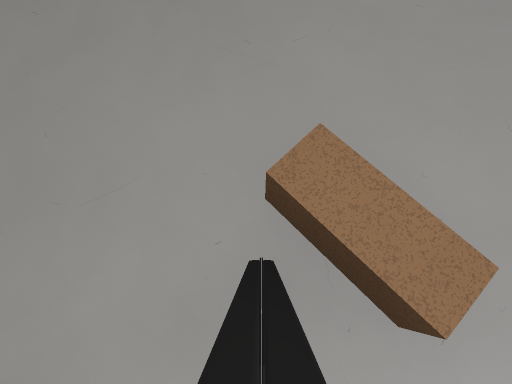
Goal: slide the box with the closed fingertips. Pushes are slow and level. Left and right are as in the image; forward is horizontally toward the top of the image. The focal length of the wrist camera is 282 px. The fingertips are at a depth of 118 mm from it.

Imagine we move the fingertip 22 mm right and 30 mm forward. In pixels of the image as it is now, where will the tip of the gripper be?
(308, 200)

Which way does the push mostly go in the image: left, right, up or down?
up

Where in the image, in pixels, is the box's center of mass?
(359, 226)

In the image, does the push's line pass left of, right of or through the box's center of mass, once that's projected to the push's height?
Left of it

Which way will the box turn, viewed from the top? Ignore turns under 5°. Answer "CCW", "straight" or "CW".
CW

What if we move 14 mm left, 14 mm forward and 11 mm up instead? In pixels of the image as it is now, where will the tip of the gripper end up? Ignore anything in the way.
(227, 231)
